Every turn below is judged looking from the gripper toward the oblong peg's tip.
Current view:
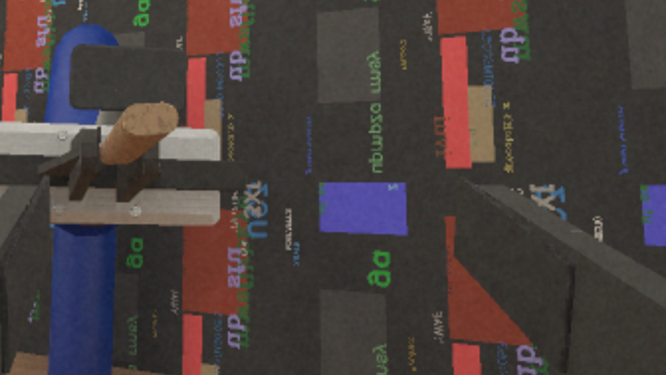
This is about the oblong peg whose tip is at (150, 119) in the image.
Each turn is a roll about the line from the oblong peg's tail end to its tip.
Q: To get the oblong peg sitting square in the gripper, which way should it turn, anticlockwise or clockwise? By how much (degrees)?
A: 6° anticlockwise
